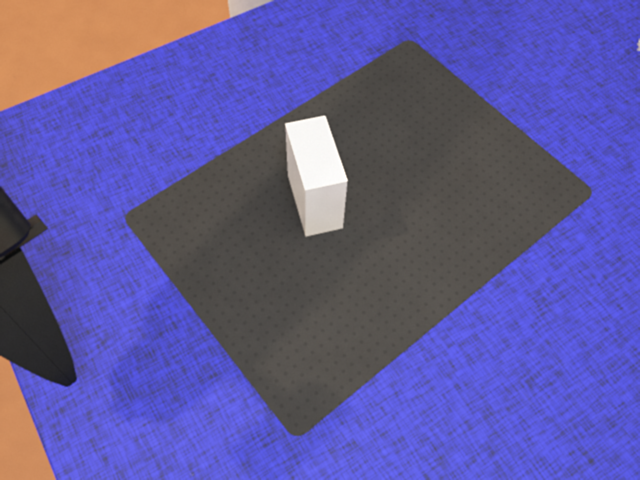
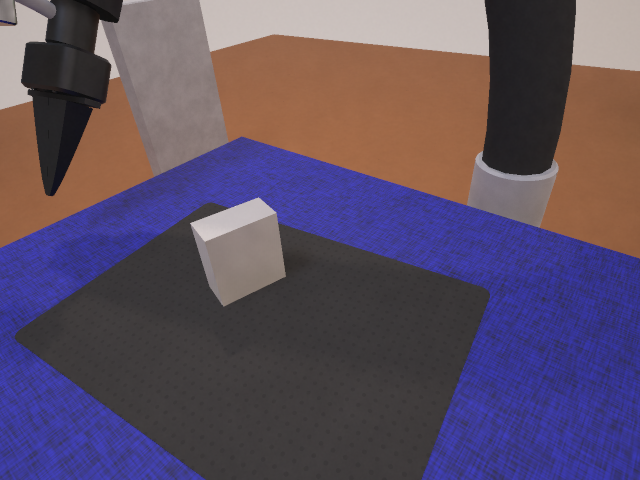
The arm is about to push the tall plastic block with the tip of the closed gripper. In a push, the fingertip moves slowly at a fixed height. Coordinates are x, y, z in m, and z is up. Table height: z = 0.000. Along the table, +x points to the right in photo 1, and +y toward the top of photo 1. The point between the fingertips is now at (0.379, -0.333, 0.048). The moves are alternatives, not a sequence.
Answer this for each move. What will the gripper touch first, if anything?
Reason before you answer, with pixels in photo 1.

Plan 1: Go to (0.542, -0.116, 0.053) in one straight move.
Path of the gripper's tip: (72, 382) to (327, 112)
Height above the table: 0.048 m to 0.053 m
After 0.216 m, a finger hits the tall plastic block at (288, 132).
Answer: The tall plastic block

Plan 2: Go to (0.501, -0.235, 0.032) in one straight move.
Path of the gripper's tip: (72, 382) to (272, 257)
Height above the table: 0.048 m to 0.032 m
Nothing is in the way.
Answer: Nothing

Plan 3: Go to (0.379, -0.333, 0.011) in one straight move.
Path of the gripper's tip: (72, 382) to (90, 397)
Height above the table: 0.048 m to 0.011 m
Nothing is in the way.
Answer: Nothing
